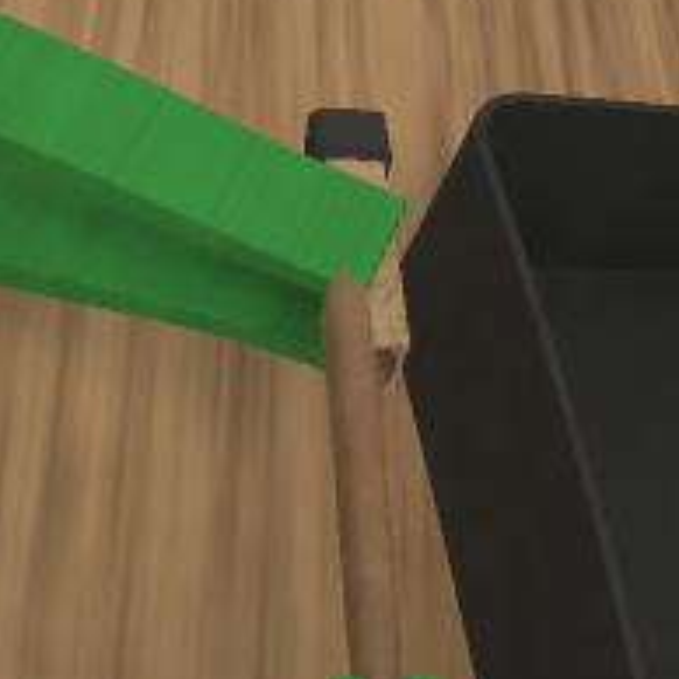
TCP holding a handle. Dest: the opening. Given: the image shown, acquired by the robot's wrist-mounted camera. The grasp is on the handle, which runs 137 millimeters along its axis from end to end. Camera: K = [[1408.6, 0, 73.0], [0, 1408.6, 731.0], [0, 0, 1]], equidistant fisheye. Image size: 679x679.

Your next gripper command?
Swing the handle's tail end 3 degrees towards the camera, pivoting on its leading end. Move the handle 2.8 mm right and 23.4 mm away from the camera. Then push it straight in.

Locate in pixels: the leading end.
x=341, y=284

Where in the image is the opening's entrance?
x=370, y=369

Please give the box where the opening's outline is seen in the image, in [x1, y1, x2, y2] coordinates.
[344, 347, 397, 390]

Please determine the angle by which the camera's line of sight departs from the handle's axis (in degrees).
57 degrees

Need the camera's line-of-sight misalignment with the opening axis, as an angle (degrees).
58 degrees

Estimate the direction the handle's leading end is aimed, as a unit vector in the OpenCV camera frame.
[0.00, -0.97, 0.26]

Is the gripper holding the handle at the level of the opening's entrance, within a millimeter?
yes

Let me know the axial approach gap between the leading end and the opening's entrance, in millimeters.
0.3 mm

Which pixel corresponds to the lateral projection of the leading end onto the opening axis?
x=371, y=371

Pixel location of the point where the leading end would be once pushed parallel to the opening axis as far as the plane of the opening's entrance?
x=341, y=282

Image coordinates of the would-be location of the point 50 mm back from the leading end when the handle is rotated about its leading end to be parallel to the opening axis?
x=374, y=619
